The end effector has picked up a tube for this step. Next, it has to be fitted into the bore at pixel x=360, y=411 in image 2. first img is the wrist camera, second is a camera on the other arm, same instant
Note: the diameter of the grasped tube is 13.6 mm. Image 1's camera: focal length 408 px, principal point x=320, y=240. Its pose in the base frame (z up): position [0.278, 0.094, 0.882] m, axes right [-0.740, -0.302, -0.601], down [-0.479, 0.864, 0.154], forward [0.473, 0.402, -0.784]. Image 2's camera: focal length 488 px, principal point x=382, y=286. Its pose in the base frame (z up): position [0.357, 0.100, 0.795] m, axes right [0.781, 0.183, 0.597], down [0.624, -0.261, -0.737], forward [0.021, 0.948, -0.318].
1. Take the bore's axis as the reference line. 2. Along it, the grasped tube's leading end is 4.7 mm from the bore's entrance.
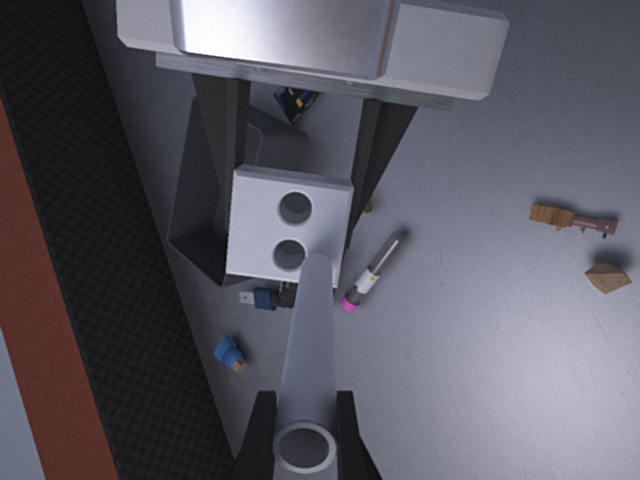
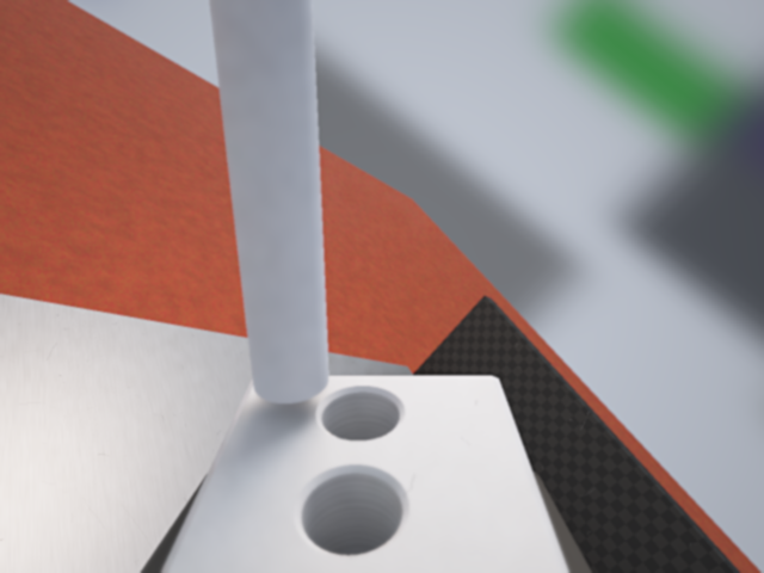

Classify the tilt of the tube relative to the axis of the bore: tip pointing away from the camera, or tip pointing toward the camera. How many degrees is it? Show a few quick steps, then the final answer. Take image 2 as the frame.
If it were straight, the tube would be seen about 57° from end-on
It's seen about 57° from end-on
Its tail end leans 57 - 57 = 0°
Answer: 0°

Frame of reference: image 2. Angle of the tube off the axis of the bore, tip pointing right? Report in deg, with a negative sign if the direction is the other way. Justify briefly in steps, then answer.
Tip at x=291, y=381
50 mm back along its center line: x=268, y=85
If it were straight, that would be at x=263, y=85
The difference has a component of 5.2 px right
At about 7.11 px/mm, that's 5.2 / 7.11 = 0.7 mm
Its tail end leans asin(0.7 / 50) = 1° that way, so its tip points left
Answer: -1

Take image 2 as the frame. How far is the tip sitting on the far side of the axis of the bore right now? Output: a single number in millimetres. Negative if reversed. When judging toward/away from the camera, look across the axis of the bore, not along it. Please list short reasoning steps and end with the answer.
Image 2: tip at x=291, y=381, bore at x=360, y=411
Image 1: tip at x=316, y=268, bore at x=289, y=255
Let g be the gap along the axis, d the offset away from image 2's camera, and s the offset to the right in image 2
s ≈ -12.1 mm
In image 2 it looks 5.9 mm out along the axis: 0.8 g + 0.6 d + 0.05 s = 5.9
In image 1 it looks 2.9 mm out along the axis: 0.34 g + 0.91 d + 0.23 s = 2.9
Solving: g = 4.8 mm, d = 4.5 mm
Answer: 4.5
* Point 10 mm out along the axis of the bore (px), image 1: x=287, y=263
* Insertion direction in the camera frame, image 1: [0.00, -0.30, 0.95]
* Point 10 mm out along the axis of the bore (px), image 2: x=359, y=363
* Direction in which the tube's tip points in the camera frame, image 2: [0.00, 0.92, 0.38]
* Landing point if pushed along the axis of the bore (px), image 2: x=293, y=402
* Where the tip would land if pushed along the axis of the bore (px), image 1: x=316, y=264
